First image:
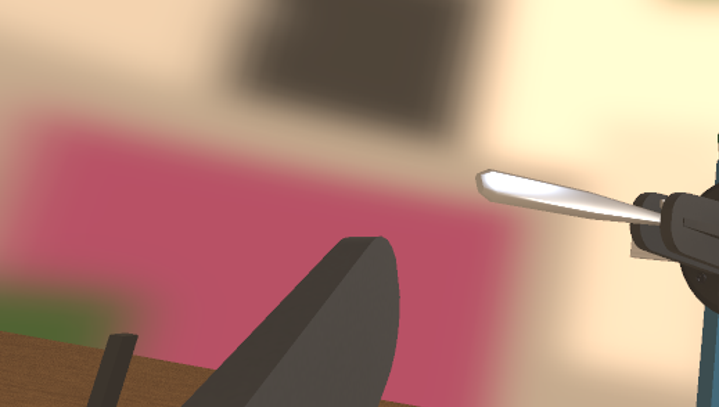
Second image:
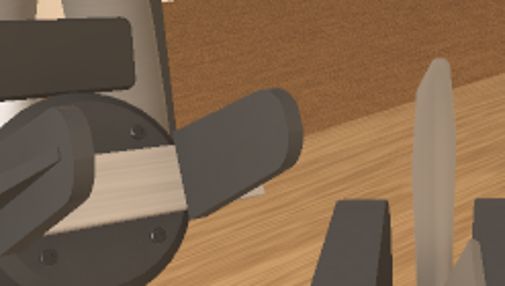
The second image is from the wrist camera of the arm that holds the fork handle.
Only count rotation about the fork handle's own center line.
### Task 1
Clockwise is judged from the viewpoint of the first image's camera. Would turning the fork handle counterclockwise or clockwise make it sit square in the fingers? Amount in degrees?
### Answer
28° clockwise
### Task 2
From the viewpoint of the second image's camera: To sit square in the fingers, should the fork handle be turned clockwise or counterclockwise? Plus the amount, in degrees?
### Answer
28° counterclockwise
